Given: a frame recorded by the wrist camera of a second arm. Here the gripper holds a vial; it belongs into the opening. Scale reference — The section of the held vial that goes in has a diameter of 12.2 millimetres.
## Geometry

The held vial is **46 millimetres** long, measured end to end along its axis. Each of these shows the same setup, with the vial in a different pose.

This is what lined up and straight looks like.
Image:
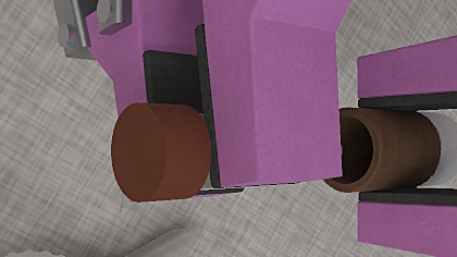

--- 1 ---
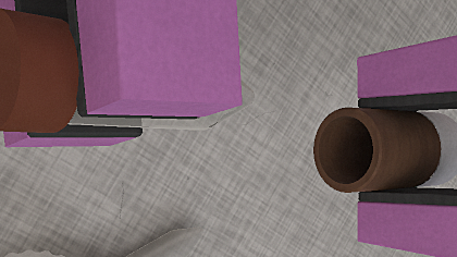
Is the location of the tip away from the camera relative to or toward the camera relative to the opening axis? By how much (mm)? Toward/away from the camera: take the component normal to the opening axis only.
1.8 mm away
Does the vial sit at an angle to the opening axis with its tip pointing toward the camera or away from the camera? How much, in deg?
5° away
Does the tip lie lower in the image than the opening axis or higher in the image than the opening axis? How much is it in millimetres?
9.2 mm higher

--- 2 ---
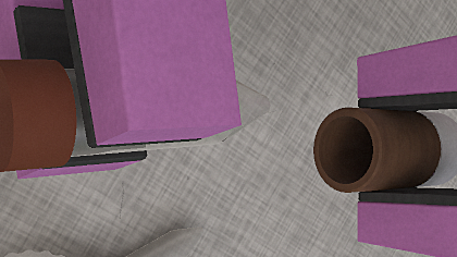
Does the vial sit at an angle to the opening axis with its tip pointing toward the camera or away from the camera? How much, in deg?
4° toward
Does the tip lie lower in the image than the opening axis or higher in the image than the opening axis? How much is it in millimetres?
8.0 mm higher

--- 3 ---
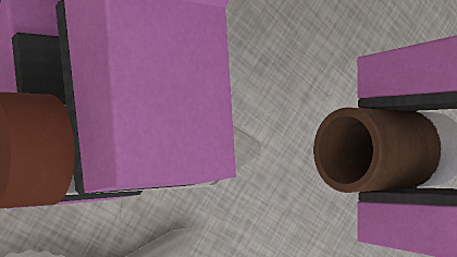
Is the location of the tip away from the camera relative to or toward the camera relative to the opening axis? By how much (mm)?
0.1 mm away
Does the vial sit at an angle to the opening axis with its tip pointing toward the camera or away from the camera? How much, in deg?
0°
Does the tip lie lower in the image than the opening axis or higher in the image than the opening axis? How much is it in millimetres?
0.5 mm higher

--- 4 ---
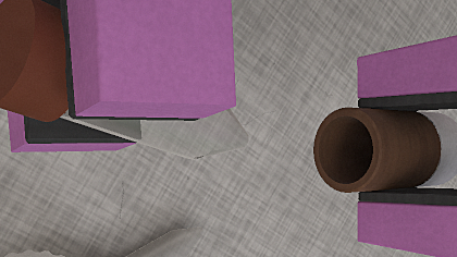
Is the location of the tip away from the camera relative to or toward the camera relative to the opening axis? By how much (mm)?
4.0 mm away
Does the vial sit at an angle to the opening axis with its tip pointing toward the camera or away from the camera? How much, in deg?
5° away
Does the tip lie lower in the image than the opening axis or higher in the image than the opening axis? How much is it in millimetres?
1.9 mm higher

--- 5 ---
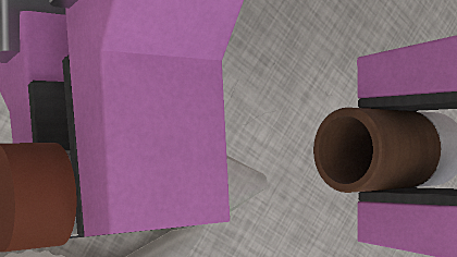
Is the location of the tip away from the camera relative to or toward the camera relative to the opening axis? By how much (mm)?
1.7 mm away
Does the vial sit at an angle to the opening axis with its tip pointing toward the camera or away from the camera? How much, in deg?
5° toward
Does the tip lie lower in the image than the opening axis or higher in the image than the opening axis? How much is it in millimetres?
5.4 mm lower

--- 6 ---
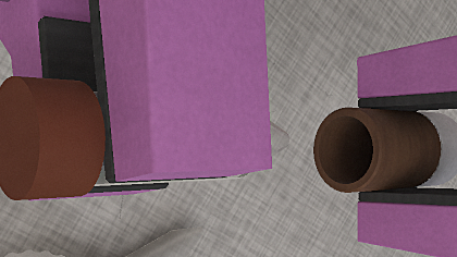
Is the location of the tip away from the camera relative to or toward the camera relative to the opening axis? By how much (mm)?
5.6 mm toward
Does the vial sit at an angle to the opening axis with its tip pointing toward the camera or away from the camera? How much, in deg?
0°
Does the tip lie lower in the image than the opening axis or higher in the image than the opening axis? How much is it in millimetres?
1.9 mm higher
